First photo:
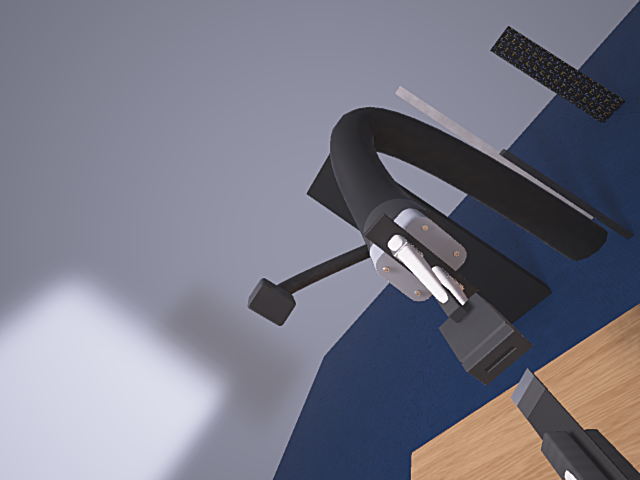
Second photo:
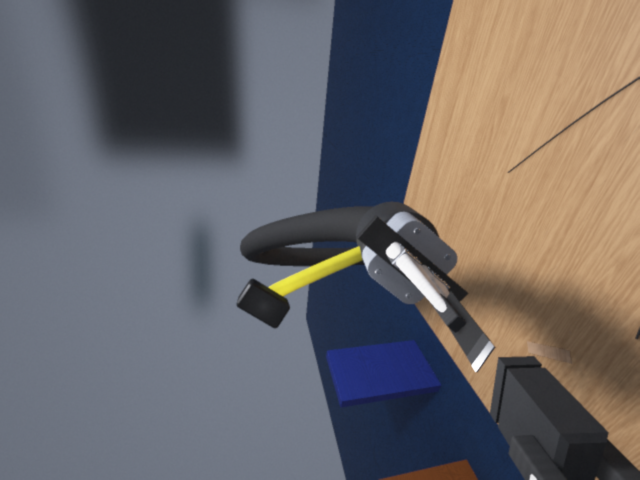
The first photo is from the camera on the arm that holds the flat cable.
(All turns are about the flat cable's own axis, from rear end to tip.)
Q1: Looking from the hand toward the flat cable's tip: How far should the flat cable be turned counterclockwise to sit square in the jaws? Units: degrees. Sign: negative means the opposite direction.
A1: 17

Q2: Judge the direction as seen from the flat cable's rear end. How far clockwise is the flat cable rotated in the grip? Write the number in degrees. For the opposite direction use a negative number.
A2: 17

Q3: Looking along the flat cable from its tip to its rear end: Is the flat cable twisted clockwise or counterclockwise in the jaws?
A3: counterclockwise

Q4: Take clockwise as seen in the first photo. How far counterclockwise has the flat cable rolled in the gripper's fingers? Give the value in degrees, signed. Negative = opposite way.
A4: -17
